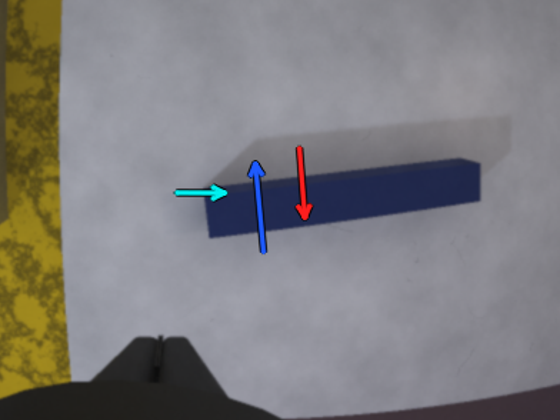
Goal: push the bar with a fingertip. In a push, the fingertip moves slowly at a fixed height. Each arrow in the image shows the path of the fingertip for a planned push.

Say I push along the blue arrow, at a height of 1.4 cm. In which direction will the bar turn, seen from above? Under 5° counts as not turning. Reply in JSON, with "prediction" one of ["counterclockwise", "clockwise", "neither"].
{"prediction": "clockwise"}
